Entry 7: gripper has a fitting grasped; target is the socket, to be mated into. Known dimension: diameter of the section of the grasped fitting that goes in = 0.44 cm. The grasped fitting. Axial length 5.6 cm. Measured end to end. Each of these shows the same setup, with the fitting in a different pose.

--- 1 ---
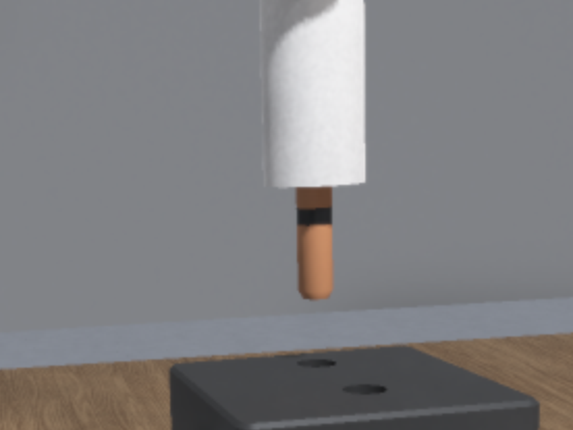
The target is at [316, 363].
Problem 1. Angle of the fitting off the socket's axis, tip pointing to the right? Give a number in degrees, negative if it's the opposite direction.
0.0
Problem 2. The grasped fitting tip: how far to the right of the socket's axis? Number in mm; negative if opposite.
0.0
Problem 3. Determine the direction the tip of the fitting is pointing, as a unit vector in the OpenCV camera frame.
[0.06, 0.98, 0.17]

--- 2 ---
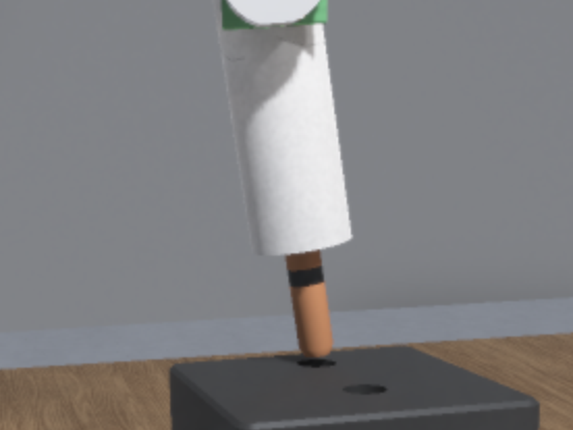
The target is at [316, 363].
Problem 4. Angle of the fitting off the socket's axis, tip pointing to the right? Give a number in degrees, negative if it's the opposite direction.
7.1
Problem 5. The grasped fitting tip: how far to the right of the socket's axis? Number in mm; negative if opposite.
0.1
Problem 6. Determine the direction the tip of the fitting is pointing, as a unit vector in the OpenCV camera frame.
[0.19, 0.96, 0.20]

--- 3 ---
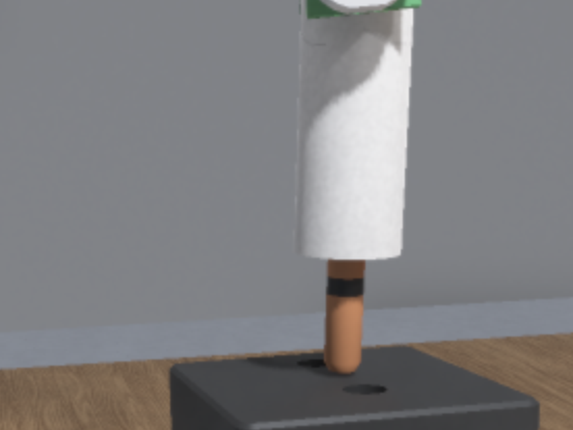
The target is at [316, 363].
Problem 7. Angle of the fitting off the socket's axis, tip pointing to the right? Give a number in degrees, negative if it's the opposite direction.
-2.8
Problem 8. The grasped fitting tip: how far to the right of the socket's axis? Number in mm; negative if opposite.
3.1
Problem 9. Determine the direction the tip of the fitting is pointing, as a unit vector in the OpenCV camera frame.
[0.01, 0.98, 0.21]

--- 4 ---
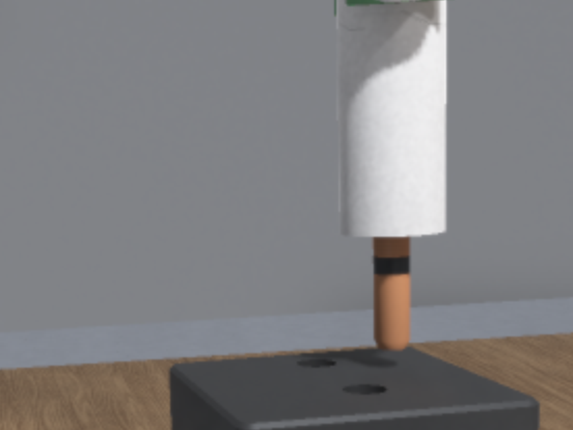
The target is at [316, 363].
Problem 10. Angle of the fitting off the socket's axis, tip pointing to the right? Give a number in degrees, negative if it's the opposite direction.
0.0
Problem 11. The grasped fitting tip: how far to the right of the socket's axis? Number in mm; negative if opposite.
9.2
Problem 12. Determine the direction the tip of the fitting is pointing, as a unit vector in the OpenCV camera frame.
[0.06, 0.98, 0.17]

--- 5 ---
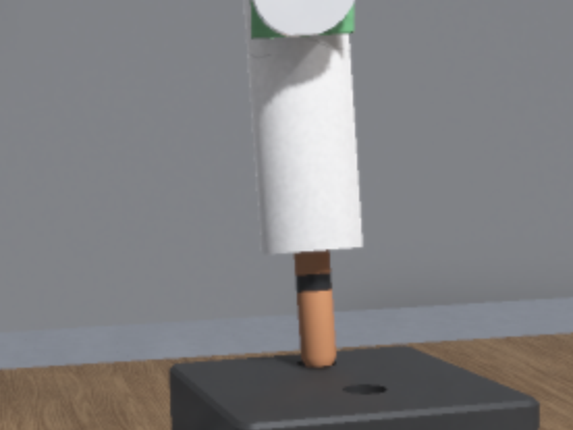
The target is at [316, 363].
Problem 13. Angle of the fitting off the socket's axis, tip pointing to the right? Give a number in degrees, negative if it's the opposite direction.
2.9
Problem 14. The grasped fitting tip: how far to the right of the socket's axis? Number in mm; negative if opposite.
0.3
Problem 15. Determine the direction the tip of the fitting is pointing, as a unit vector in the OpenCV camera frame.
[0.08, 1.00, 0.06]

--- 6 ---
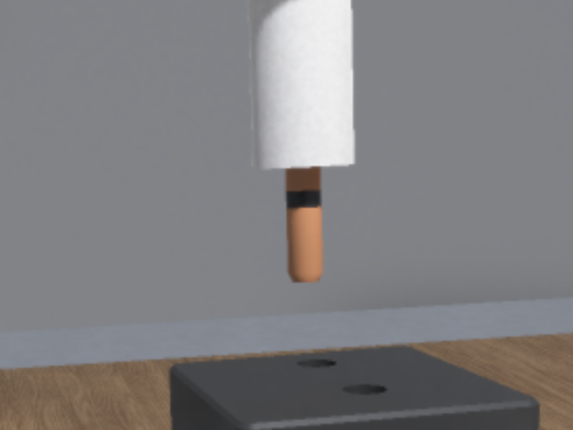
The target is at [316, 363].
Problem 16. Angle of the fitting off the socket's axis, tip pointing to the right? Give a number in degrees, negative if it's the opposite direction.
0.4
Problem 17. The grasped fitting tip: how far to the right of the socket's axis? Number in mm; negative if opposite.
-1.2
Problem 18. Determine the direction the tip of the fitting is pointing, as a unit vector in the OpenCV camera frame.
[0.05, 0.99, 0.13]

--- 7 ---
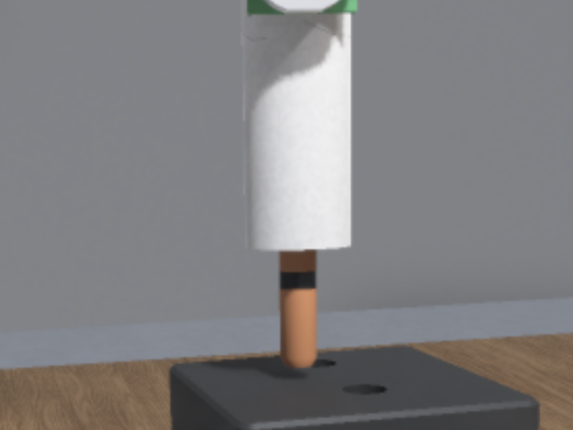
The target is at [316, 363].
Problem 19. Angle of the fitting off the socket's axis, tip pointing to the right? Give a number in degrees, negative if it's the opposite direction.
-0.5
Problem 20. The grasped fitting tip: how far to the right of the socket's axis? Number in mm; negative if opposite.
-2.2
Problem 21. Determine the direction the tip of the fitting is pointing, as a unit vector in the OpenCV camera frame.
[0.04, 0.99, 0.14]

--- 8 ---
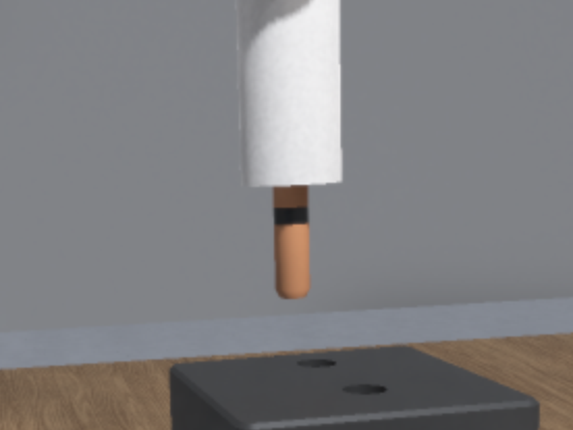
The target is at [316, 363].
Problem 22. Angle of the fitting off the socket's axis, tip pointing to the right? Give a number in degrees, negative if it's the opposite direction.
0.0
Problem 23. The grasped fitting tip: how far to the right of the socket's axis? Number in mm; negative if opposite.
-2.8
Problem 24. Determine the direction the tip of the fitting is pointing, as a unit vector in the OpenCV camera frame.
[0.05, 0.99, 0.16]
